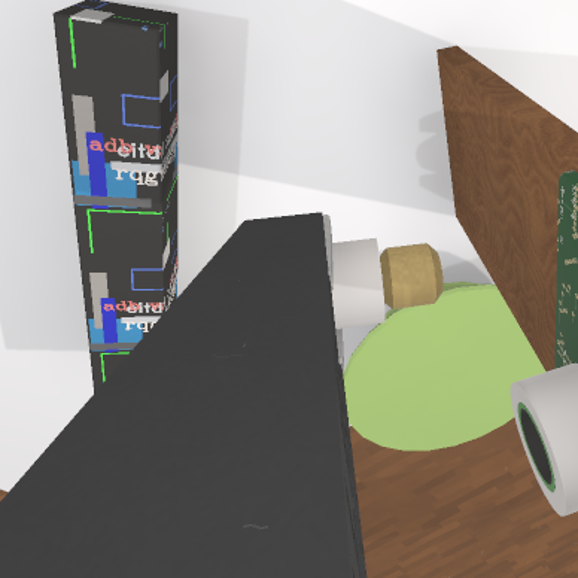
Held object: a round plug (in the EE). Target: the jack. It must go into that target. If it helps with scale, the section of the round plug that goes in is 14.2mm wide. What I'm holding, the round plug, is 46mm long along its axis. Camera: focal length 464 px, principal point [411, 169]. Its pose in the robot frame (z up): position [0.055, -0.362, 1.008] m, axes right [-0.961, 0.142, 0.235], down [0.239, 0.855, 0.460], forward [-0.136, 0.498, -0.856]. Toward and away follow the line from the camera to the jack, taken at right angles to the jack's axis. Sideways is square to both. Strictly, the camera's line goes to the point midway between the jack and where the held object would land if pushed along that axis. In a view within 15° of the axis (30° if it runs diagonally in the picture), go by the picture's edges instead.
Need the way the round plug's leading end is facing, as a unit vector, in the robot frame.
[-0.99, 0.13, 0.07]
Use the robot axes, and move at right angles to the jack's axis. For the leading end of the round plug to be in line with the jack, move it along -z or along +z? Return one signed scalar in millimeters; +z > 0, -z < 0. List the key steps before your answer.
Move toward the bottom of the picture ≈ 40.5 mm, along [0.00, 0.59, 0.80]
Move to the far side ≈ 4.8 mm, along [0.00, 0.80, -0.59]
z: 40.5 × 0.8 + 4.8 × -0.59 = 29.6 mm
Final answer: 29.6
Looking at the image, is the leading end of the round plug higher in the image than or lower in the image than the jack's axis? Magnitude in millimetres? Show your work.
Leading end at [438, 271], jack at [535, 445]
Gap along the axis ≈ 9.7 mm
Pushed straight in, it lands at [477, 261]
Its miss has a component of 192.6 px toward the top of the picture
Scale that way ≈ 4.75 px/mm
Offset = 192.6 / 4.75 = 40.5 mm
Final answer: Higher, 40.5 mm
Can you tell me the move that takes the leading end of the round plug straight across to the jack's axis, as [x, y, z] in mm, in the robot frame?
[0.0, 28.0, 29.7]
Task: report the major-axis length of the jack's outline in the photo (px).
81 px
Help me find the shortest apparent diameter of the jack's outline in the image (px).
14 px
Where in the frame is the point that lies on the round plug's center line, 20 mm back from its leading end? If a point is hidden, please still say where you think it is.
[354, 282]
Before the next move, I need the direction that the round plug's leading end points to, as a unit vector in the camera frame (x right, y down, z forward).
[0.99, -0.10, 0.13]
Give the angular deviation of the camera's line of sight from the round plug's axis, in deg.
80 degrees
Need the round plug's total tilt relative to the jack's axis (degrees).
8 degrees
